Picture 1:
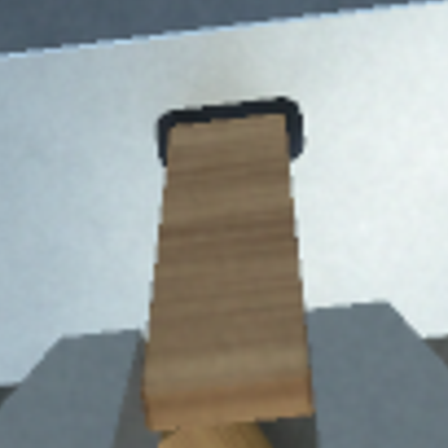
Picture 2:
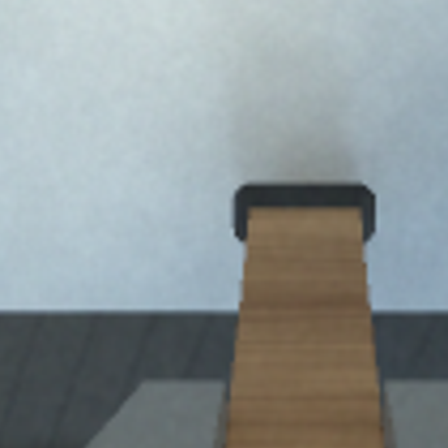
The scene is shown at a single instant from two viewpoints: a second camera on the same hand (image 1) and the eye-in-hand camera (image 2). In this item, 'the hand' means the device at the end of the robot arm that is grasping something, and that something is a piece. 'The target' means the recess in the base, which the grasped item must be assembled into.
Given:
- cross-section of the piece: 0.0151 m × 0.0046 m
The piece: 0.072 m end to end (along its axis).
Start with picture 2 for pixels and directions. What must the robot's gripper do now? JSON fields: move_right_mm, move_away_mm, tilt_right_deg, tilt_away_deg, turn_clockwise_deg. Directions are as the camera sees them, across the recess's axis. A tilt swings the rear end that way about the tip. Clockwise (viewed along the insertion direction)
{"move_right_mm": -0.1, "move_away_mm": -0.7, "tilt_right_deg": 0, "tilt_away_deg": 0, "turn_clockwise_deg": 0}
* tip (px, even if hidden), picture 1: (228, 135)
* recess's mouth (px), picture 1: (230, 136)
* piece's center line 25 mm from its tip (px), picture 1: (228, 206)
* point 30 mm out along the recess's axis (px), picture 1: (230, 222)
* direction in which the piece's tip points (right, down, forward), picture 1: [0.00, -0.50, 0.87]
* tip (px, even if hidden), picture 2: (304, 223)
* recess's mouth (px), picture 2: (304, 215)
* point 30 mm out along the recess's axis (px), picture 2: (304, 301)
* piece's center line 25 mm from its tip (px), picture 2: (304, 295)
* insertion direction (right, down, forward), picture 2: [0.00, -0.50, 0.87]
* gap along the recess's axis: 1.5 mm
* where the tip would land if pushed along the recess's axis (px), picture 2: (304, 219)
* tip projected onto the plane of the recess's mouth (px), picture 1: (228, 131)
